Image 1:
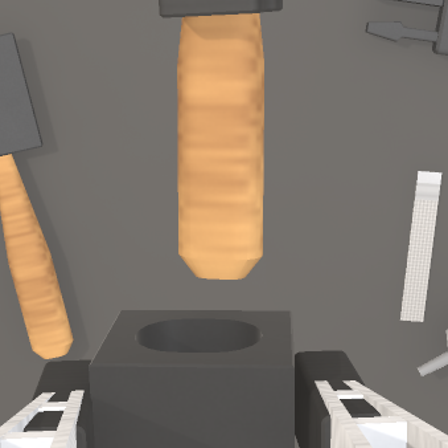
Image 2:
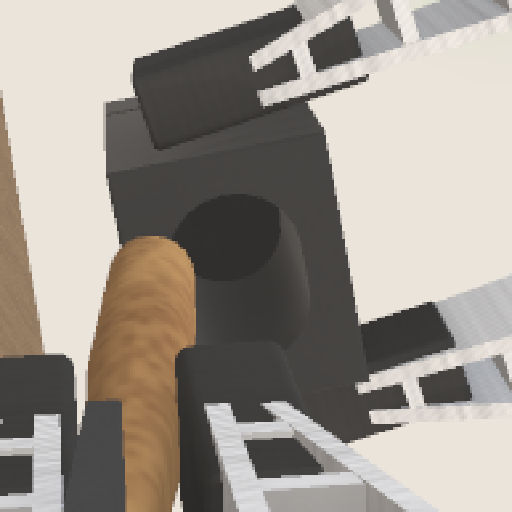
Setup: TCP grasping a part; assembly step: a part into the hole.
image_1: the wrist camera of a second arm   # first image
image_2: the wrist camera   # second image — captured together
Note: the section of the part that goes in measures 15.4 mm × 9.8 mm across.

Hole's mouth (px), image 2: (239, 280)
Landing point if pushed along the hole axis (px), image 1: (221, 315)
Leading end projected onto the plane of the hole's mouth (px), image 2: (152, 271)
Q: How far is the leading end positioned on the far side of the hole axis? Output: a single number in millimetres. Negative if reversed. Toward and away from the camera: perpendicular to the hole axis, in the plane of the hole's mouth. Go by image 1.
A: +10.0
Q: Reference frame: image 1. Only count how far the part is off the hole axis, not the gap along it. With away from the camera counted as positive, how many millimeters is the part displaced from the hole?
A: 10.0 mm
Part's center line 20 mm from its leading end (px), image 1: (220, 165)
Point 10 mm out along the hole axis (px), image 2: (246, 305)
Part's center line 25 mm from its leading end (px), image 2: (144, 361)
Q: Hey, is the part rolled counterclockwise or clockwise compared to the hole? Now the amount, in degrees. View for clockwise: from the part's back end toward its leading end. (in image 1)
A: 9° clockwise
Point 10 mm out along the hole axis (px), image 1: (197, 278)
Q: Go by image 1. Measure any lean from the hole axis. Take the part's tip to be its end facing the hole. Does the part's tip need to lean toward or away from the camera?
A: It needs to lean away from the camera.
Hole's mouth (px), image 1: (198, 334)
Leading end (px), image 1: (220, 275)
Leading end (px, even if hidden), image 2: (154, 290)
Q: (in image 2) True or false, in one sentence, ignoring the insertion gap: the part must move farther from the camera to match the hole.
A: True, it must move farther from the camera.
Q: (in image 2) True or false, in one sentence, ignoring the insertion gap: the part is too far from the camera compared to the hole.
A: False, it is not too far from the camera.
